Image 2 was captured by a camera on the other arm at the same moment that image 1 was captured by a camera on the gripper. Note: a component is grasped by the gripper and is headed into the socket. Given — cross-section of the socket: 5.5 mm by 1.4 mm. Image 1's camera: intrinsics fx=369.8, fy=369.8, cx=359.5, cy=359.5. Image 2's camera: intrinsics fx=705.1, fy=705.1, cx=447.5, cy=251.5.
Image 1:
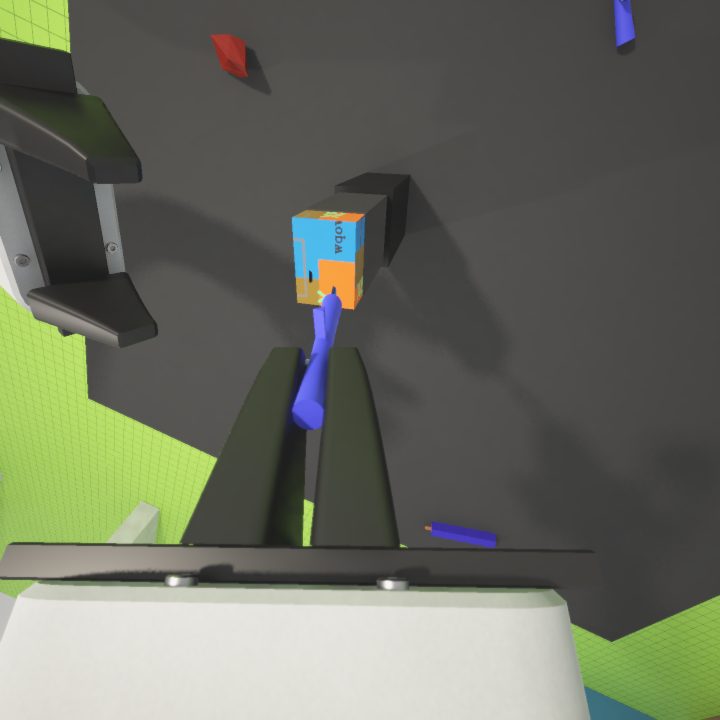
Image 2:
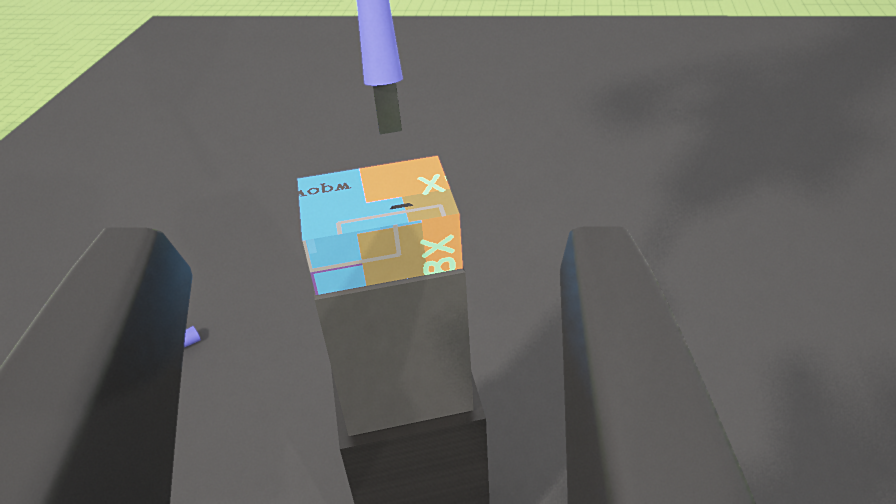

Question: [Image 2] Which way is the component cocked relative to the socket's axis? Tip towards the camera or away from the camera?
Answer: Towards
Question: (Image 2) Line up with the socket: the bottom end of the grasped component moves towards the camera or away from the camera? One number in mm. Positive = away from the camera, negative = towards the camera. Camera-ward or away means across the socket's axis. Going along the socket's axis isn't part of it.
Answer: -13.5
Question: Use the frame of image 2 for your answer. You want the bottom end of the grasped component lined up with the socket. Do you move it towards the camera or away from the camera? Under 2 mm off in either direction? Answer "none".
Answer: Towards
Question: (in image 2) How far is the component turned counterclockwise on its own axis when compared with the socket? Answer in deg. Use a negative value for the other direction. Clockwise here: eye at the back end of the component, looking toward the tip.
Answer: 2
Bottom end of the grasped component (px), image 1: (334, 292)
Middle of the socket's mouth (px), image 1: (310, 276)
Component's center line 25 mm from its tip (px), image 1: (328, 322)
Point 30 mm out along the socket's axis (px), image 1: (281, 305)
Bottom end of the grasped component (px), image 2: (390, 132)
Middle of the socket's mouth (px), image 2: (401, 206)
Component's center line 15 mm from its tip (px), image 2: (381, 66)
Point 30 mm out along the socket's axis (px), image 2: (385, 83)
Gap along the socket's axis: 11.4 mm
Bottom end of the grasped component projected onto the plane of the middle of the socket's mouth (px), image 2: (395, 173)
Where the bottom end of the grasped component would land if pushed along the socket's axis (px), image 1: (342, 282)
